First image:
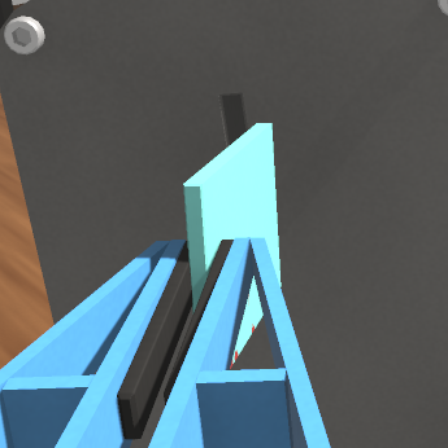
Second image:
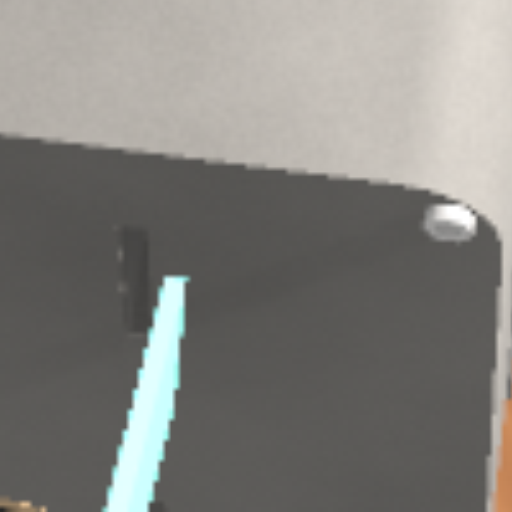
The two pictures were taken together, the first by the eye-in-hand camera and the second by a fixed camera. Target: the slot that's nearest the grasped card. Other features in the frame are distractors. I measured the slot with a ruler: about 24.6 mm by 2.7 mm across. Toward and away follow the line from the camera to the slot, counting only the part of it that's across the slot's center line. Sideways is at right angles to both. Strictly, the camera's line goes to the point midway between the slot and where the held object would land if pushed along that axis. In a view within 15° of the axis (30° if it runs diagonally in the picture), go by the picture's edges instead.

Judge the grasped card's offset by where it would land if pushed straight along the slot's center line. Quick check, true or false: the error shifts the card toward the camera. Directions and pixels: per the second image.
False

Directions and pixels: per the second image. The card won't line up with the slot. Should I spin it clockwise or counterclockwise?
Spin it 3° counterclockwise.

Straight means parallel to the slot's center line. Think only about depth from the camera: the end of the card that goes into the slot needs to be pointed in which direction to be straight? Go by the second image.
Toward the camera

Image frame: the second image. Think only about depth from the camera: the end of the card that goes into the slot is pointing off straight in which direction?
Away from the camera

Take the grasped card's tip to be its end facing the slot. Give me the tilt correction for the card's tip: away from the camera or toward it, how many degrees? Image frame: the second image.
Toward the camera, 7°

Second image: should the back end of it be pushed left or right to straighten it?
right

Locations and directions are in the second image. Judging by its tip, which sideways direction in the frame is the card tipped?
Right

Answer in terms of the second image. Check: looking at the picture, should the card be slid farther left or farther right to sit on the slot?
Farther left

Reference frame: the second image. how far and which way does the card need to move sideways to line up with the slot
4.5 mm left

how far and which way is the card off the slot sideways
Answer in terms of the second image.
4.5 mm right
